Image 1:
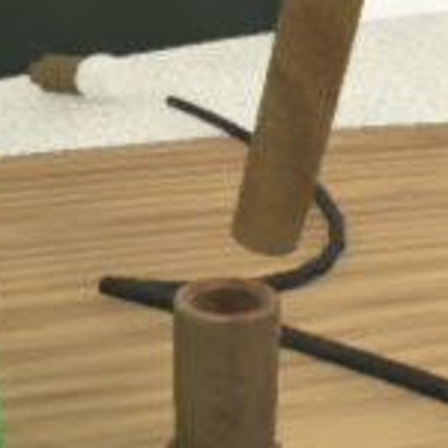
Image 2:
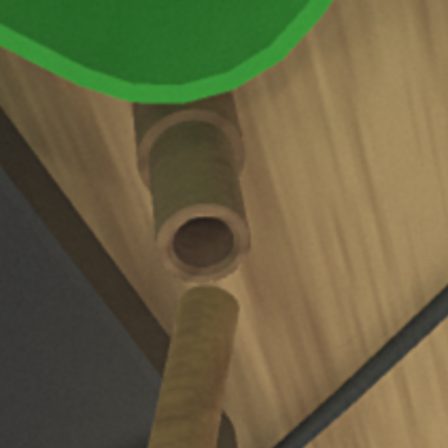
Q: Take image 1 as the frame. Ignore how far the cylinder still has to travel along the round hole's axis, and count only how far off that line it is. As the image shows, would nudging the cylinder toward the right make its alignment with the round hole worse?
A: Yes

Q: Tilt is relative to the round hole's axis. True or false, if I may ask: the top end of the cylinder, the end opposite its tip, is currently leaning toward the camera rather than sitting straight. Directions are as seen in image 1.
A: True

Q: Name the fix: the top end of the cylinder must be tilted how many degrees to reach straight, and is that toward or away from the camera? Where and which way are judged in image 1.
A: 13 degrees away from the camera

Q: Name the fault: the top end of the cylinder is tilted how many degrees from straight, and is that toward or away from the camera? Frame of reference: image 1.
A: 13 degrees toward the camera

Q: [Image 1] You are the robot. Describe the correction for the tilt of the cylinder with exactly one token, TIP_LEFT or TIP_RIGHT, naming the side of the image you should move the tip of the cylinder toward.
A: TIP_RIGHT
